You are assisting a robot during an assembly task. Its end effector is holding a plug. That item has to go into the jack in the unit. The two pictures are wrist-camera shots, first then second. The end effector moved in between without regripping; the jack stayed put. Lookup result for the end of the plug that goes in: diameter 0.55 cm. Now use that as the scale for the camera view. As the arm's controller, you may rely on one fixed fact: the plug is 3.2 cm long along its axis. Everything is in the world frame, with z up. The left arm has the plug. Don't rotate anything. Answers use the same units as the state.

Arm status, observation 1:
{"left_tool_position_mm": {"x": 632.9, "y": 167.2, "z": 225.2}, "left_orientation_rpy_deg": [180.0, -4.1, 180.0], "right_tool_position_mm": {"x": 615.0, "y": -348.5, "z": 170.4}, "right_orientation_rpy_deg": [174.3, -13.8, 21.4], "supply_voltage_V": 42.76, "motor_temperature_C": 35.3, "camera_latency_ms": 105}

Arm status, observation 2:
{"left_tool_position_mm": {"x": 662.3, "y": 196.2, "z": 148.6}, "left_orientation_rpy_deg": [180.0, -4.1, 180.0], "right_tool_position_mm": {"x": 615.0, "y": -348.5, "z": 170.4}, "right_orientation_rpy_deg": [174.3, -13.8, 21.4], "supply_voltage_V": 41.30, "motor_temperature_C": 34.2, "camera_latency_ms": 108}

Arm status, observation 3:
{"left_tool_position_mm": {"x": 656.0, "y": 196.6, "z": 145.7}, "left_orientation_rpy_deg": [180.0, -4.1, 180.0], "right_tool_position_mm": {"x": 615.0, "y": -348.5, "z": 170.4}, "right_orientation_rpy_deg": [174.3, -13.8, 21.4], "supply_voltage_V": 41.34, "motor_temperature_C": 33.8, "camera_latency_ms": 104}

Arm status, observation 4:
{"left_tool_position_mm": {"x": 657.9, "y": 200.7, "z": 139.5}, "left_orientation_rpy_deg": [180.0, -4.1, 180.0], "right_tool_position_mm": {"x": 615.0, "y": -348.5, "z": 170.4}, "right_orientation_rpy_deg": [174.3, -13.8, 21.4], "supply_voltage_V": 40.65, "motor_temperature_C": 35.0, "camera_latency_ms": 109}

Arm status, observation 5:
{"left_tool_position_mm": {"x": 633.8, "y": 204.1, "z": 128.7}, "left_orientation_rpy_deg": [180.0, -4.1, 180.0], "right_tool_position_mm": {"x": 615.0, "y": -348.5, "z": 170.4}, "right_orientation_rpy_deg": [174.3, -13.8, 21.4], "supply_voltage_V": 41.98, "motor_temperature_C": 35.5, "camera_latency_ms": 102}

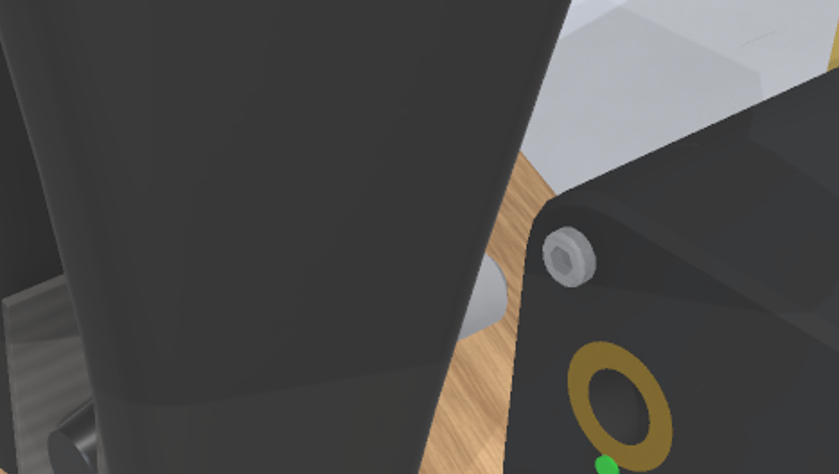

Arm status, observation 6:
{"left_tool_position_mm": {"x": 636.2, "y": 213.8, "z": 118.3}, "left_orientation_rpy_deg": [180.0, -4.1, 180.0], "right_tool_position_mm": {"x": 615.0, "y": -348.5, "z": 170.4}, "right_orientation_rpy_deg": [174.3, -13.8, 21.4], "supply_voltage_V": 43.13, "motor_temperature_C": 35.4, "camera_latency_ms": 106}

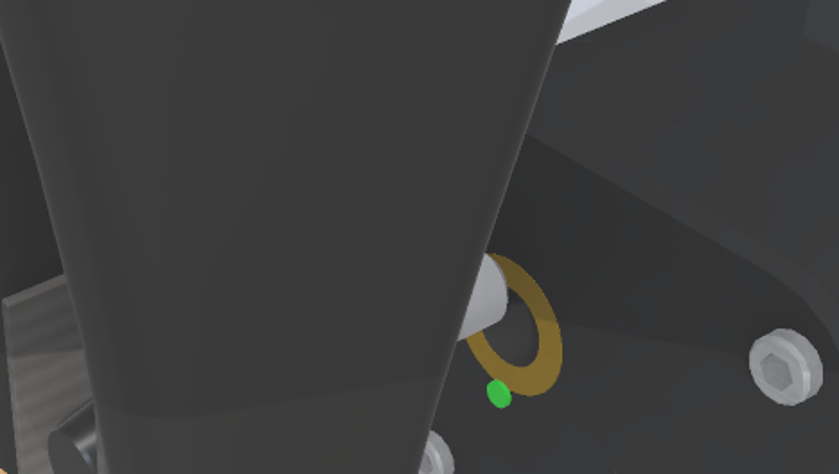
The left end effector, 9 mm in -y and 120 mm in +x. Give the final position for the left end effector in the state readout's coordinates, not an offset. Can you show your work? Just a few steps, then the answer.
Now at {"x": 636.2, "y": 213.8, "z": 118.3}
Move by {"x": 120.0, "y": -9.0, "z": 0.0}
x: 636.2 + 120.0 = 756.2
y: 213.8 - 9.0 = 204.8
z: 118.3 + 0.0 = 118.3
So: {"x": 756.2, "y": 204.8, "z": 118.3}
